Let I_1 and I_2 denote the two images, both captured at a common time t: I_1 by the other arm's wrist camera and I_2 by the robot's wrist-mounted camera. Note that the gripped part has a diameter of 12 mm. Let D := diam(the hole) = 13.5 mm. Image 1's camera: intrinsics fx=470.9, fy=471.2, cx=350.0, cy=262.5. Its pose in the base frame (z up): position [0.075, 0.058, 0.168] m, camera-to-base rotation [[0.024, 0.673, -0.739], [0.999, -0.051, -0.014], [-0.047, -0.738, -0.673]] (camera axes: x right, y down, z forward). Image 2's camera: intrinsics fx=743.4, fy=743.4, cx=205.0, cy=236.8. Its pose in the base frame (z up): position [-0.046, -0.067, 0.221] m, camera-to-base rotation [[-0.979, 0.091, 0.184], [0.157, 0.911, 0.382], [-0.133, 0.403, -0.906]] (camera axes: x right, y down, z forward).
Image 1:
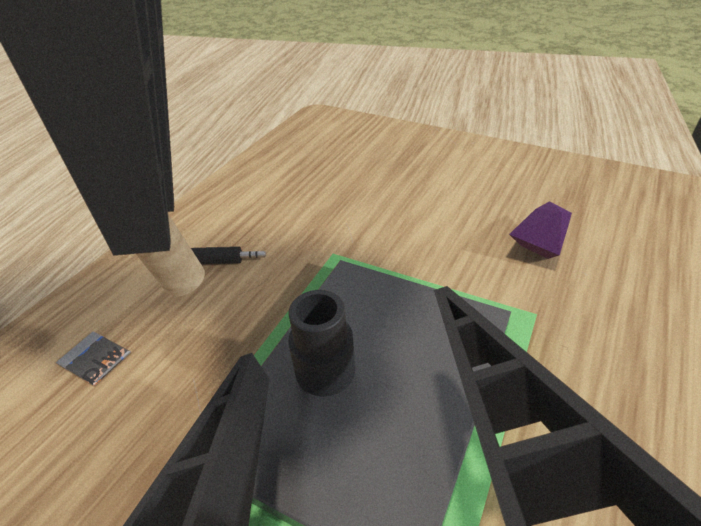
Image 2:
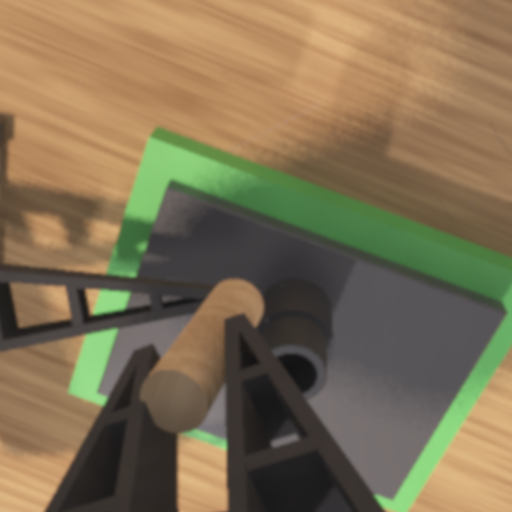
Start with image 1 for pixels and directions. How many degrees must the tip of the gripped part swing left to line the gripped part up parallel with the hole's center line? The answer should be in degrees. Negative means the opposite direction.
+8.9
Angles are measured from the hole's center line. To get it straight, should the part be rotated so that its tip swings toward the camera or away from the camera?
Toward the camera
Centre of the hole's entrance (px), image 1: (316, 309)
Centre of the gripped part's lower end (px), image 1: (184, 278)
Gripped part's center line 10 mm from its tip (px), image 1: (167, 256)
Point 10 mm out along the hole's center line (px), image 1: (313, 287)
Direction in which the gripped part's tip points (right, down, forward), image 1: [0.16, 0.62, 0.76]
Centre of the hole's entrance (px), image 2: (291, 374)
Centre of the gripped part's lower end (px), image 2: (236, 304)
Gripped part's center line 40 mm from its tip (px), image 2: (178, 394)
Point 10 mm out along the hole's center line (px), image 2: (290, 397)
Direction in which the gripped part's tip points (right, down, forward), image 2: [0.29, -0.30, 0.91]
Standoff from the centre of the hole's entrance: 23.7 mm
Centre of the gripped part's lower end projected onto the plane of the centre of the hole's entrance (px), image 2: (245, 258)
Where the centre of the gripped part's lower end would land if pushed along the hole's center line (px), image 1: (205, 332)
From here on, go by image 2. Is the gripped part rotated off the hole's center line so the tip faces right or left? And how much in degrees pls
Right, 9.4°
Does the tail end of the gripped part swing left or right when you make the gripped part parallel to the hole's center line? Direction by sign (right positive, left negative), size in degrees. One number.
+9.4
